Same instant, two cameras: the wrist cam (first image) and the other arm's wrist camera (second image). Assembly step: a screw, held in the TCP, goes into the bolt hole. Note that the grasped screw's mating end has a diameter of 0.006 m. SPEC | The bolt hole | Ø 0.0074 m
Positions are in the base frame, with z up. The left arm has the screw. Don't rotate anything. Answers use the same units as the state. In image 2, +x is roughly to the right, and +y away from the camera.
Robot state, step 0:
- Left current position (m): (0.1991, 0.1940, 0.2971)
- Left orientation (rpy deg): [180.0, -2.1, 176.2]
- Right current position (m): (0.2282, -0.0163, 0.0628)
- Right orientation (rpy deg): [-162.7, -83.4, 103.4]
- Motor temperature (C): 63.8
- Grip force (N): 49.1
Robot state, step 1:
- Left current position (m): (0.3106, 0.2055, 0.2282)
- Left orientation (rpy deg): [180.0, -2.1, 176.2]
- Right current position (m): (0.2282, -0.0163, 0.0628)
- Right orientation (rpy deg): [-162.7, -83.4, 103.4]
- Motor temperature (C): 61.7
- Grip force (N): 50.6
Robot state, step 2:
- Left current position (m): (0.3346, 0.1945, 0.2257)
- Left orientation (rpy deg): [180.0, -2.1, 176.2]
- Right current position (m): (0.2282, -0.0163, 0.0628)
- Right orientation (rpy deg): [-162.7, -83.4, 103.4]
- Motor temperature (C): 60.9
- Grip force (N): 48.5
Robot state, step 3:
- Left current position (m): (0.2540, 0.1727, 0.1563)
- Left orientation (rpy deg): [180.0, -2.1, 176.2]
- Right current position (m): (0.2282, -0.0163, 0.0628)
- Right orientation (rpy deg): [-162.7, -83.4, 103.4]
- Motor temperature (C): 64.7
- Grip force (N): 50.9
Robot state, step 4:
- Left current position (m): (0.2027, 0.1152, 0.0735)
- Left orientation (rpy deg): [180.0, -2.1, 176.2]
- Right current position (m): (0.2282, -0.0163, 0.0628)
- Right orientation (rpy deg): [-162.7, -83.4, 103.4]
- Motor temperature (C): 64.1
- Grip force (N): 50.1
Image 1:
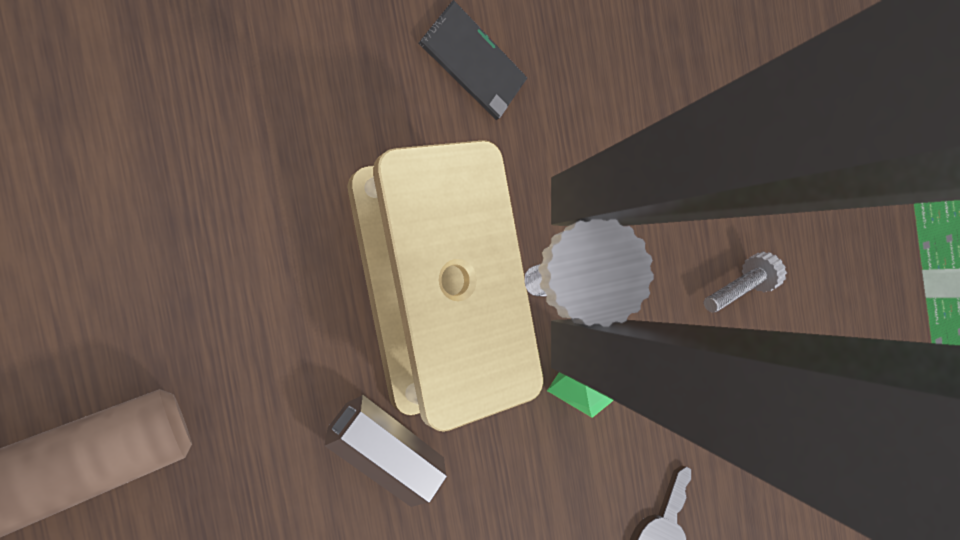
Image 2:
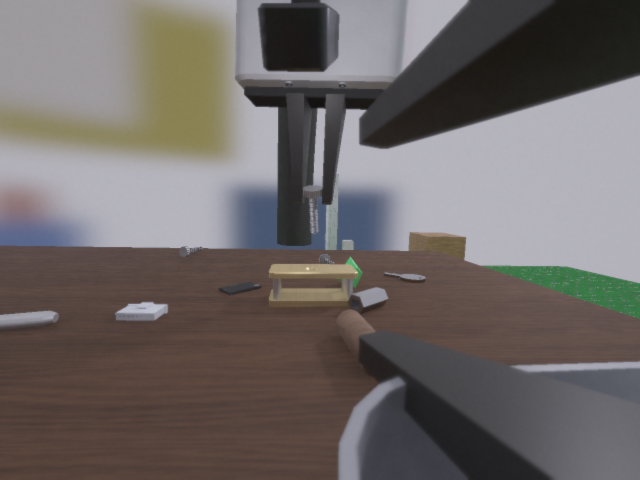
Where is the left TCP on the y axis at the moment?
0.1152
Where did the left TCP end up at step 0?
(0.1991, 0.1940, 0.2971)
